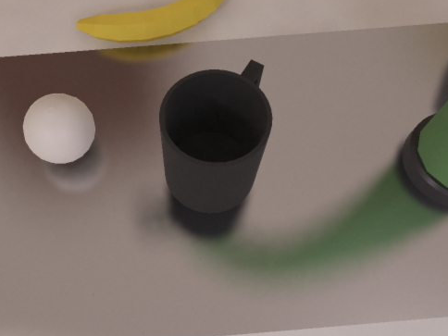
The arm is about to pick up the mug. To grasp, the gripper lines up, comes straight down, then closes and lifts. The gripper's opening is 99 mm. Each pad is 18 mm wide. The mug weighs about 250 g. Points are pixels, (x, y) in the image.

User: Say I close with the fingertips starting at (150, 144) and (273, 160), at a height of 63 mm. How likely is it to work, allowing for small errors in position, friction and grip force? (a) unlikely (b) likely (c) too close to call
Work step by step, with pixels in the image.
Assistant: Way in: clear.
The fingers overlap it by 36 mm from their tips.
Width at the pads: 82 mm
Once gripped, the pads press on it head-on.
Weight: about 250 g
Center of mass: (215, 144), 19 mm horizontally from the middle of where it's gripped
The pads can hold that.
Answer: b
